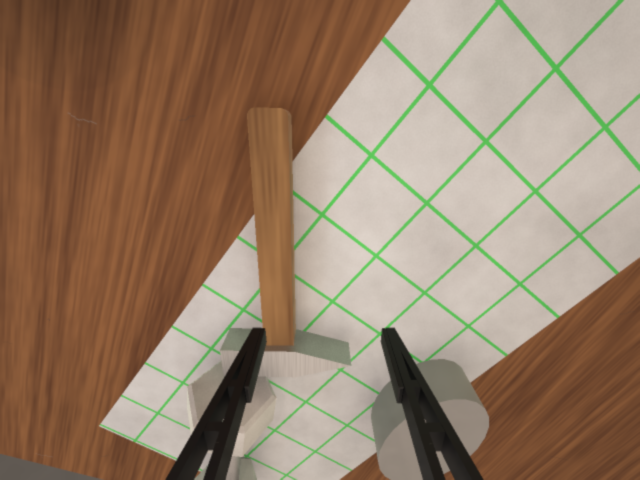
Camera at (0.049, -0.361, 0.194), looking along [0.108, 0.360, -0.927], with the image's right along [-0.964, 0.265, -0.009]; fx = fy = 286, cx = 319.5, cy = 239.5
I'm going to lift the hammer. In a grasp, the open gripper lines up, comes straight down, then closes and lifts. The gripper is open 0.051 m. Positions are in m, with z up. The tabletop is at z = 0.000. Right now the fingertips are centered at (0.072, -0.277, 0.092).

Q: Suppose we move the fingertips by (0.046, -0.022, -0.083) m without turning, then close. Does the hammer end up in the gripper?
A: No.
